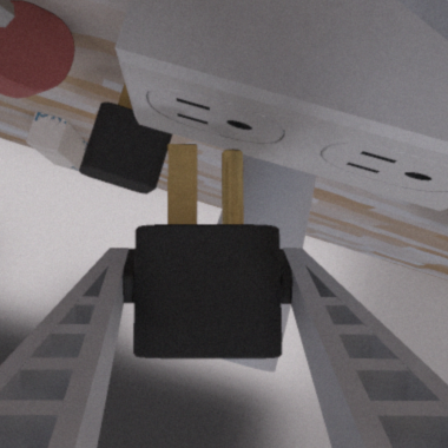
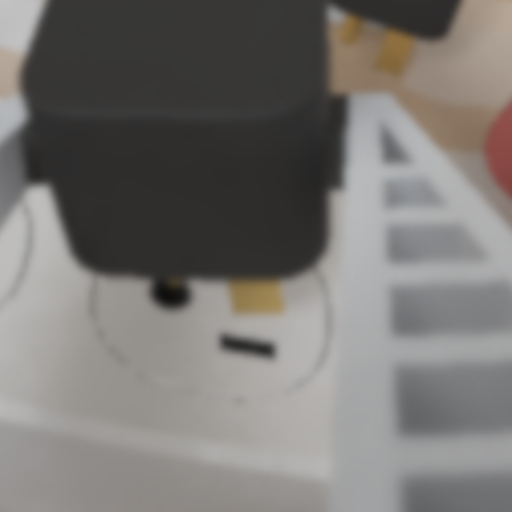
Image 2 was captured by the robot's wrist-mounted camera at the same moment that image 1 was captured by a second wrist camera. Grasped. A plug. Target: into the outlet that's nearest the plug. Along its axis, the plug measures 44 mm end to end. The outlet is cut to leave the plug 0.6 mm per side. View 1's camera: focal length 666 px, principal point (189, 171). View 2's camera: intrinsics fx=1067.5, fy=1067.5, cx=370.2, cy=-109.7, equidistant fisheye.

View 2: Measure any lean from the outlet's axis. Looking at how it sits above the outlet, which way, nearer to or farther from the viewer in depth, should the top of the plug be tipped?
Away from the viewer

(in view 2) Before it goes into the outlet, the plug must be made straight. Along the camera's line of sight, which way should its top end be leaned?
Away from the camera

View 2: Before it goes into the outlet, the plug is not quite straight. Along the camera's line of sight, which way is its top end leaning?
Toward the camera

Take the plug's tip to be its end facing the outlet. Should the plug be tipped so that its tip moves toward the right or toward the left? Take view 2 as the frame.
Its tip should move toward the left.

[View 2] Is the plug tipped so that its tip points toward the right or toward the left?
Its tip points toward the right.
